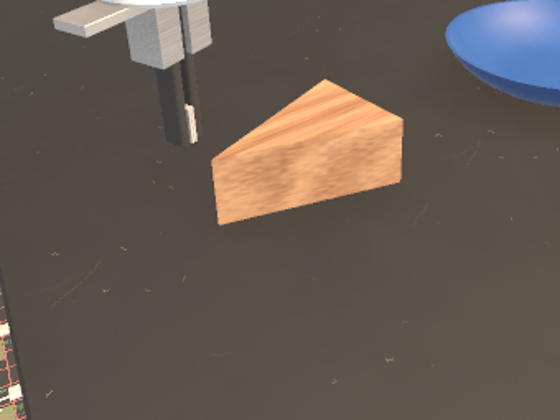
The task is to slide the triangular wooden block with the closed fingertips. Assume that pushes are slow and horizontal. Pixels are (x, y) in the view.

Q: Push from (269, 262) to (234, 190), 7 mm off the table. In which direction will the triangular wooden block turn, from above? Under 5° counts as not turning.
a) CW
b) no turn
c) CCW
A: a
